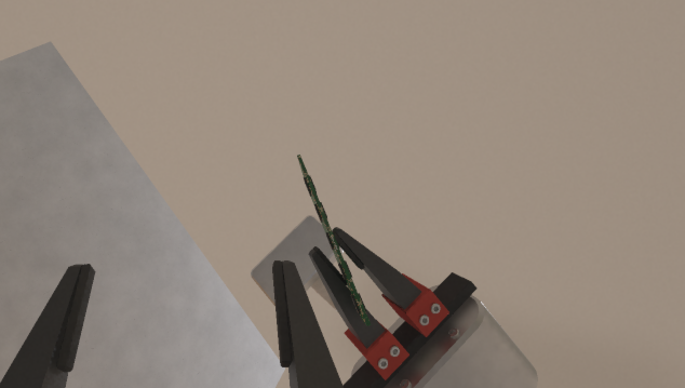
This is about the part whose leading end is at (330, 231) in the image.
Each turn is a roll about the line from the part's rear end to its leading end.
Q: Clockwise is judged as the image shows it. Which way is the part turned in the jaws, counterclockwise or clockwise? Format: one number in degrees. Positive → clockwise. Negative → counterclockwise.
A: 23.4
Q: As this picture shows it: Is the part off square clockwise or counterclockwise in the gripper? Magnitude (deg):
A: 23.4° clockwise
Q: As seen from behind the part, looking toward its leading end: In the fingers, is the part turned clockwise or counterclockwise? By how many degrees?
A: 23.4° counterclockwise
